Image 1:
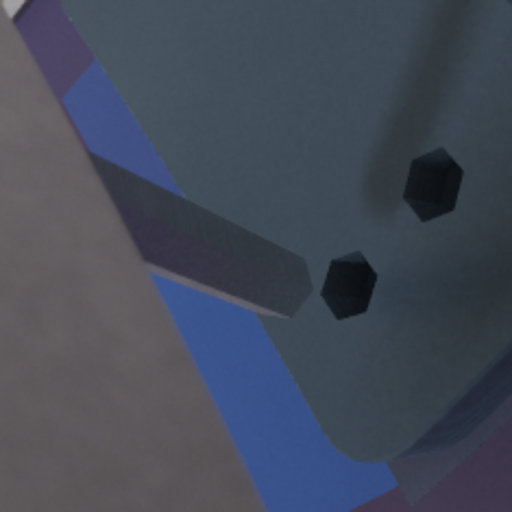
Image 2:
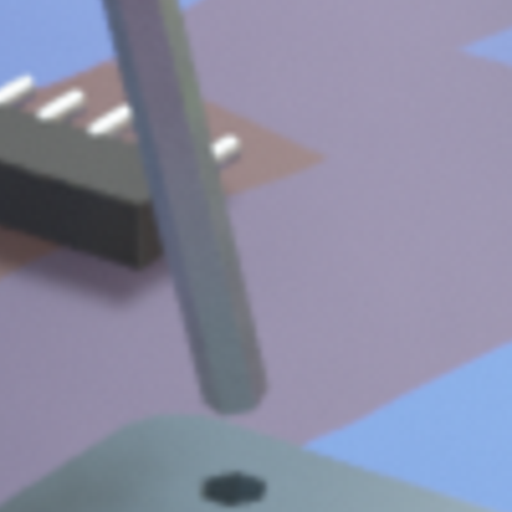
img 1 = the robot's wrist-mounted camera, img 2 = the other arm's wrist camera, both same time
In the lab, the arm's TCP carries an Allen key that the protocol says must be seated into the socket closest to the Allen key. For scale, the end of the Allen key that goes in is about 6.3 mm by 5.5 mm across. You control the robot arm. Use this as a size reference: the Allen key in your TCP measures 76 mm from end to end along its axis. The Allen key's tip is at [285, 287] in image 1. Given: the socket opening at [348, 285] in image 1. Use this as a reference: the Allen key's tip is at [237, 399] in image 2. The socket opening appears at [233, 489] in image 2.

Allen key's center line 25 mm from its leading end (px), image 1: [135, 222]
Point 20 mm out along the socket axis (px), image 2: [228, 298]
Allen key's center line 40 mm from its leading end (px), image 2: [145, 24]
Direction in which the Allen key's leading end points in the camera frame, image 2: [0.19, 0.74, 0.65]
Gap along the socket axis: 9.3 mm
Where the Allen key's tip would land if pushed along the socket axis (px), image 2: [239, 485]
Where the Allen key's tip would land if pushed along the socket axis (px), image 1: [342, 292]
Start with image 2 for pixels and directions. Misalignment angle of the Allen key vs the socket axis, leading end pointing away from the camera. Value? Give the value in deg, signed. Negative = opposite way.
10
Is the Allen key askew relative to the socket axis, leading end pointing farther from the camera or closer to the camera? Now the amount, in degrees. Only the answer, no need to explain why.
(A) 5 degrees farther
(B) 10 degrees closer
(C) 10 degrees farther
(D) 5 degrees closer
C
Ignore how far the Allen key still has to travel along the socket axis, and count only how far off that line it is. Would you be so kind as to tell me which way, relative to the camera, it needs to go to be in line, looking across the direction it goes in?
Toward the camera
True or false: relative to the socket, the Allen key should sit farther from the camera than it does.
False
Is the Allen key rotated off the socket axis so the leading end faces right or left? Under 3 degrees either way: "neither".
Right
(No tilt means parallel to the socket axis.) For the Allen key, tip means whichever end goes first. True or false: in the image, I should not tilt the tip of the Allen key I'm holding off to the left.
False
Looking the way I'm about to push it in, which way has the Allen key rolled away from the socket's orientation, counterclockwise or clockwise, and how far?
Clockwise, 18°.
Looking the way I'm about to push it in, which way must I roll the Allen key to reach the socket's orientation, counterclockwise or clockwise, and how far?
Counterclockwise, 18°.
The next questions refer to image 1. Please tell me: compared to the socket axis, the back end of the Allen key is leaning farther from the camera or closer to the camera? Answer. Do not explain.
Closer
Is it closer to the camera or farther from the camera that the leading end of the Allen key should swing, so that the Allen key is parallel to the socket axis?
Closer
